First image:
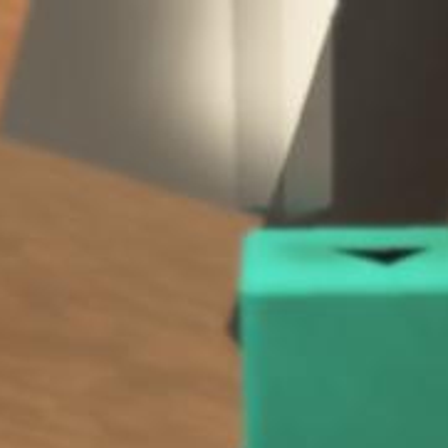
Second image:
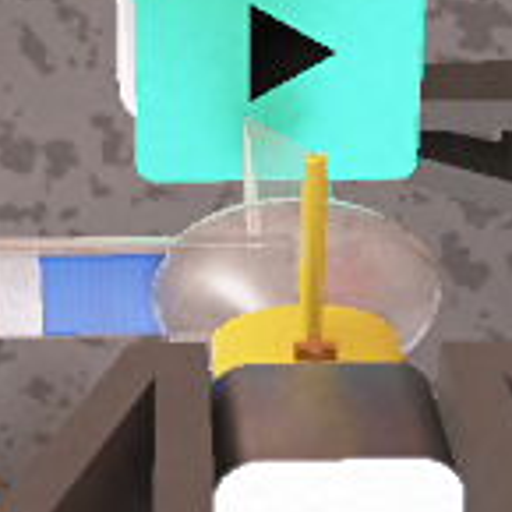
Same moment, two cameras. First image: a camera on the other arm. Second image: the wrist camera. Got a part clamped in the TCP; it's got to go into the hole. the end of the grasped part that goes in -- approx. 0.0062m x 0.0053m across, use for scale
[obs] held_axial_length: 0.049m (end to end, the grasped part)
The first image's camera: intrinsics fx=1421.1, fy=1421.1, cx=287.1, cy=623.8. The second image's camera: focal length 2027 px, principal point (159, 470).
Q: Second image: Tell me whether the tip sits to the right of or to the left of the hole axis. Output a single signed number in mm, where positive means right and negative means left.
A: -1.5

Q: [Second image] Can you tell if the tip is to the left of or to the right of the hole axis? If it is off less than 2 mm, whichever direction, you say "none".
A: none

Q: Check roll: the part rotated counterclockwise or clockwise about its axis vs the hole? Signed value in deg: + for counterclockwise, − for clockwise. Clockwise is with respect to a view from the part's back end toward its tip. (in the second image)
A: 0

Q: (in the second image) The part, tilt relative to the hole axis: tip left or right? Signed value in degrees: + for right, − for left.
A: -1

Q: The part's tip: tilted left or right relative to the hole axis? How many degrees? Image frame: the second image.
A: Left, 1°

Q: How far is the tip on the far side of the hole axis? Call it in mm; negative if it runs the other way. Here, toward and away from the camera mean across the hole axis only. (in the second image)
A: 6.2

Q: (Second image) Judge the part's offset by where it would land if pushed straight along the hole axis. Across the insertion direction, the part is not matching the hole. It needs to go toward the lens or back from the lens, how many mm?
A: Toward the lens, 6.2 mm.
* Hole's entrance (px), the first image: (383, 254)
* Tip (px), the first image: (283, 212)
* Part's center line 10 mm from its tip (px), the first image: (281, 43)
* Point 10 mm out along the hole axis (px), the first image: (386, 88)
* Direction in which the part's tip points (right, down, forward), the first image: [0.01, 0.90, 0.44]
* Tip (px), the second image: (270, 157)
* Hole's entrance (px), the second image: (278, 53)
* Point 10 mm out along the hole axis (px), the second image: (286, 101)
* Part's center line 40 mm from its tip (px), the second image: (321, 437)
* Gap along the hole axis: 2.6 mm
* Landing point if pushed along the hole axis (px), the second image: (268, 144)
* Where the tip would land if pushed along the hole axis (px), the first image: (284, 253)

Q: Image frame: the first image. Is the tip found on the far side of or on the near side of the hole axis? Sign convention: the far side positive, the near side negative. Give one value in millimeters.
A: 0.3

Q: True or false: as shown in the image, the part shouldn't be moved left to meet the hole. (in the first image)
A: True

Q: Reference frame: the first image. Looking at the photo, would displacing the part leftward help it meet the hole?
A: No

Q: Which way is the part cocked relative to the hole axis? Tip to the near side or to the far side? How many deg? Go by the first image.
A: Far side, 1°
